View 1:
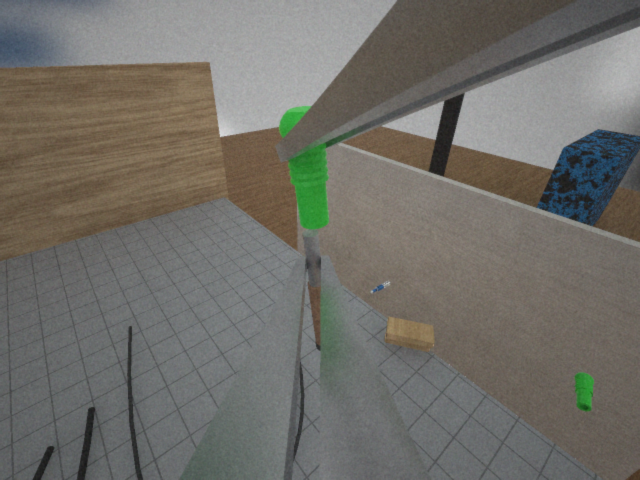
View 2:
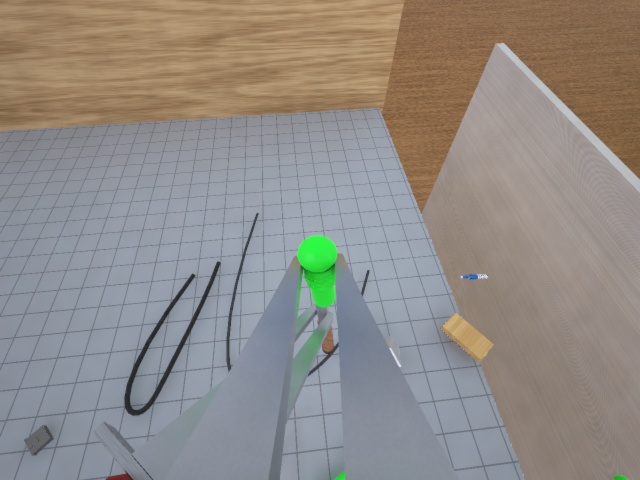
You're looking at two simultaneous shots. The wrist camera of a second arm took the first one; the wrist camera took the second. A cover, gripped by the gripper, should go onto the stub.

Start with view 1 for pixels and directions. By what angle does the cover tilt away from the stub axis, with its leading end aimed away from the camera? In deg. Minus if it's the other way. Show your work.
If it were straight, the cover would be seen about 61° from end-on
It's seen about 60° from end-on
Its back end leans 61 - 60 = 1° nearer to the camera, so its leading end points further from the camera
Answer: +1
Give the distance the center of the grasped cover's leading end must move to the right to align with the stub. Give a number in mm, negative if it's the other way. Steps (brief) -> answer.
Leading end at (314, 222), stub at (310, 232)
Gap along the axis ≈ 5.8 mm
Pushed straight on, it lands at (315, 232)
Its miss has a component of 5.6 px to the right
Scale that way ≈ 2.03 px/mm
Offset = 5.6 / 2.03 = 2.8 mm
Answer: -2.8
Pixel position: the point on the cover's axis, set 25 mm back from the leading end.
(308, 173)
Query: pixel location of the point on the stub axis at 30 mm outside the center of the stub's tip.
(303, 175)
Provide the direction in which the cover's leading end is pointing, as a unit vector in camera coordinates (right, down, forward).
[0.10, 0.84, 0.54]
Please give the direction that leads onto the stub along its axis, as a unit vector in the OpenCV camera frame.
[0.10, 0.84, 0.53]
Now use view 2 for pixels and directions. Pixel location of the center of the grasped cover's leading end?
(324, 297)
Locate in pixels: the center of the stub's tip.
(320, 299)
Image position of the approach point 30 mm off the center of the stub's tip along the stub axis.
(316, 273)
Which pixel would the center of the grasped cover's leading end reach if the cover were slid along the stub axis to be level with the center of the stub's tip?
(324, 301)
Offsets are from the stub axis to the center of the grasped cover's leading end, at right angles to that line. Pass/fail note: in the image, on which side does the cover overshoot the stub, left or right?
Right
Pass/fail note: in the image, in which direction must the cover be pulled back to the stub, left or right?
Left
